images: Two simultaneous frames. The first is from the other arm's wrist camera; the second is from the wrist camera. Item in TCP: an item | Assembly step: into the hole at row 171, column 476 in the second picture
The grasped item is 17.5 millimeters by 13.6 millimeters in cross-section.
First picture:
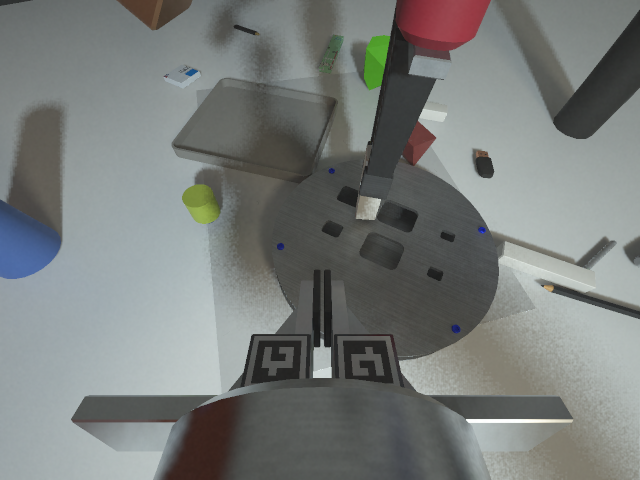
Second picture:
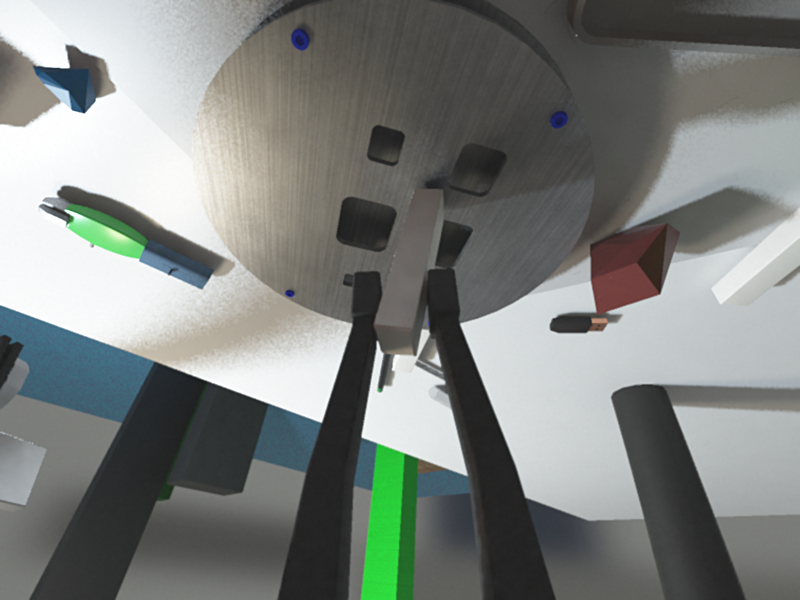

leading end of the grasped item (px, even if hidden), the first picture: [365, 213]
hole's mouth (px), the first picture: [351, 196]
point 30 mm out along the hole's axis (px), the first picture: [355, 174]
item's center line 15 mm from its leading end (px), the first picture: [367, 204]
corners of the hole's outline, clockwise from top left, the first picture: [344, 184], [367, 194], [358, 209], [335, 199]
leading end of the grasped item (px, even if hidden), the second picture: [429, 203]
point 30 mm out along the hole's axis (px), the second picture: [480, 215]
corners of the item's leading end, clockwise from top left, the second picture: [416, 189], [441, 189], [442, 217], [418, 216]
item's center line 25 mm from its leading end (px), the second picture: [421, 238]
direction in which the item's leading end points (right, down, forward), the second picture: [0.21, -0.76, 0.62]
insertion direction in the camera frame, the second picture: [0.08, -0.79, 0.61]
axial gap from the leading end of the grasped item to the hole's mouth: 3.9 mm
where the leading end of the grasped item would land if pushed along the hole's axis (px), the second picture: [429, 198]
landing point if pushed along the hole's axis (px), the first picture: [364, 216]
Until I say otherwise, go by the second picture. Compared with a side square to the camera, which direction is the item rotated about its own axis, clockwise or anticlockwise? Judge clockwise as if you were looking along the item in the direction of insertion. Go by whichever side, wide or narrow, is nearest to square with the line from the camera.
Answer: anticlockwise
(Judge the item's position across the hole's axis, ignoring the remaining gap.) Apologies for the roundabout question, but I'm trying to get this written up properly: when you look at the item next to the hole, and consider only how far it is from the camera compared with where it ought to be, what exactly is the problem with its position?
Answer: It's too far from the camera
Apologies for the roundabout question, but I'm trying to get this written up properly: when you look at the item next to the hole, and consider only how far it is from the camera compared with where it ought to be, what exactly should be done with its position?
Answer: Move it closer to the camera
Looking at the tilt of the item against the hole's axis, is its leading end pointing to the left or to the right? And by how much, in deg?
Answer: 7° right
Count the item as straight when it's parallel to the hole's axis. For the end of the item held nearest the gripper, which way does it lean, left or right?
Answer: left
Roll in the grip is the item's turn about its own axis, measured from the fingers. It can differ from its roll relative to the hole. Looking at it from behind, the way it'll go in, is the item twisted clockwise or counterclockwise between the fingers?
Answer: counterclockwise
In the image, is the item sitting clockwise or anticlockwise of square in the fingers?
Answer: anticlockwise
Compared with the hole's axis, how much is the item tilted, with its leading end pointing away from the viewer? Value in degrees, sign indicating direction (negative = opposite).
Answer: 3
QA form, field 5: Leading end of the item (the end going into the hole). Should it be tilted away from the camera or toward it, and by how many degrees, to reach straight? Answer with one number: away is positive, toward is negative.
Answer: -3°
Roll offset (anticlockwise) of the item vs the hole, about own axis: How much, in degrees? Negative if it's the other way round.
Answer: 22
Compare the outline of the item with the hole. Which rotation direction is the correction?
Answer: Clockwise
